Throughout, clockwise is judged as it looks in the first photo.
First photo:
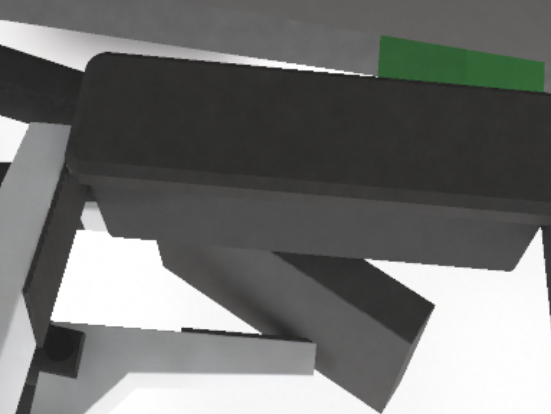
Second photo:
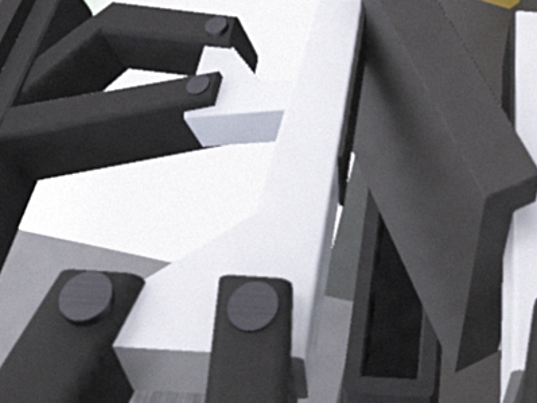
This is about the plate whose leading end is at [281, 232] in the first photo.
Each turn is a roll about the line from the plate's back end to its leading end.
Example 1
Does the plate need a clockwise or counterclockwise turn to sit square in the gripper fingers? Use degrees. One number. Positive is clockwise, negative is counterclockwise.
-29
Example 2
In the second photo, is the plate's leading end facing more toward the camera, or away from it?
Away
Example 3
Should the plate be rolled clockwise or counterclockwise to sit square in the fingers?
Counterclockwise
